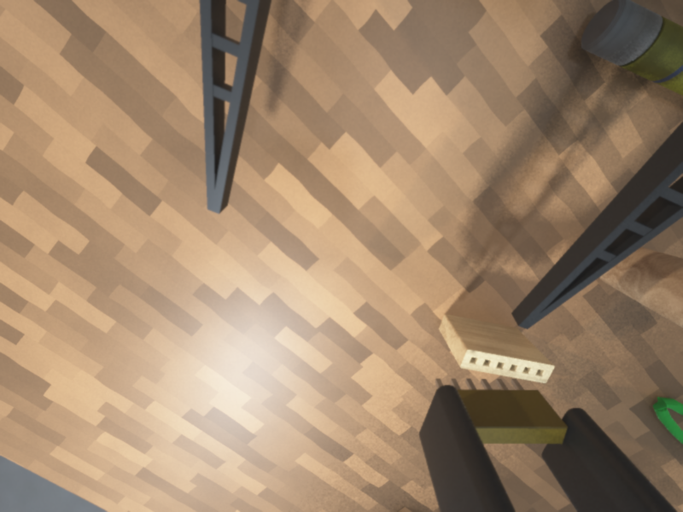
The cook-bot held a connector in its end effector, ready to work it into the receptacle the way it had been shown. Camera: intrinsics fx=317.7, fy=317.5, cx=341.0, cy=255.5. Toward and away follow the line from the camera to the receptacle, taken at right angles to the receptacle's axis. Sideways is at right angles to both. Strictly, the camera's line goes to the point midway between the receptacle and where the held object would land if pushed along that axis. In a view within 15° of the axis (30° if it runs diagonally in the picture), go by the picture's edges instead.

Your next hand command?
Turn the connector 12° clockwise, as seen from its tail end. Move the connector 12 mm to the right and 9 mm away from the viewer. Then guide it straight in.

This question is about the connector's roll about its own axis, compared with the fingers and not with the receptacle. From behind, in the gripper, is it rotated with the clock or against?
against

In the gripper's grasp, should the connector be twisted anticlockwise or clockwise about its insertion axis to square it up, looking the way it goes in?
Clockwise

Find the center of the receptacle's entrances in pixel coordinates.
[507, 366]

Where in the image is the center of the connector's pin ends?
[475, 380]

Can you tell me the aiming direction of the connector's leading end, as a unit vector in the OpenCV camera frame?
[-0.01, -0.34, 0.94]

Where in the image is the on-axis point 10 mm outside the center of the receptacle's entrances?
[523, 386]

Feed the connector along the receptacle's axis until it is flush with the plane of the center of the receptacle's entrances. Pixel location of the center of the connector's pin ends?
[466, 365]

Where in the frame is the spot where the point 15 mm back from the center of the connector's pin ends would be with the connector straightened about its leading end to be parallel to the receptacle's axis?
[497, 416]

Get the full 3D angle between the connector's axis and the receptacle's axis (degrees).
1°
